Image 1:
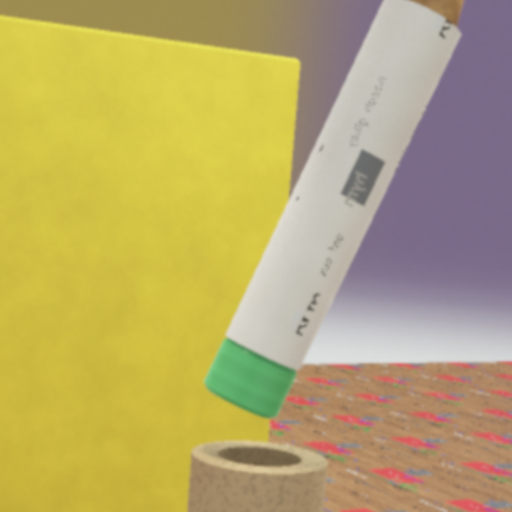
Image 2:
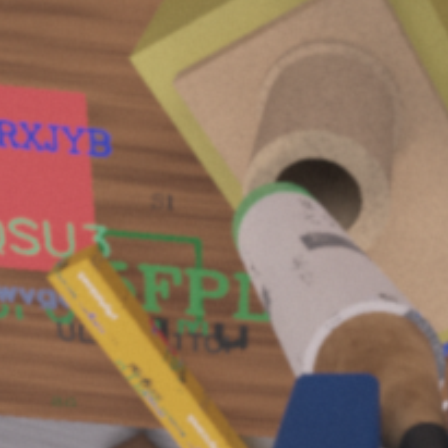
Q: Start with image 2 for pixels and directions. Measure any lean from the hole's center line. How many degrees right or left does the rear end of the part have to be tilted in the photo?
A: 10° left.
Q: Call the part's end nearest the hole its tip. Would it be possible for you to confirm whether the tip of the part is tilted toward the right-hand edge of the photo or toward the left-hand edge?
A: It is tilted toward the left-hand edge.
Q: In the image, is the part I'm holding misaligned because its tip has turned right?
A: No
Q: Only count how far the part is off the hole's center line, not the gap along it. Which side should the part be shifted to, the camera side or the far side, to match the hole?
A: The camera side, 1.9 mm.
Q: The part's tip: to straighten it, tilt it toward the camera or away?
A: Toward, by 19°.
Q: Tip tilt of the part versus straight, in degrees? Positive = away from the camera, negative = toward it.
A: +19°
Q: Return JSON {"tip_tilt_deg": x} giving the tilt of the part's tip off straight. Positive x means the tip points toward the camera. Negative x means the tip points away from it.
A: {"tip_tilt_deg": -19}
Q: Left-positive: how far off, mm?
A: 6.2 mm
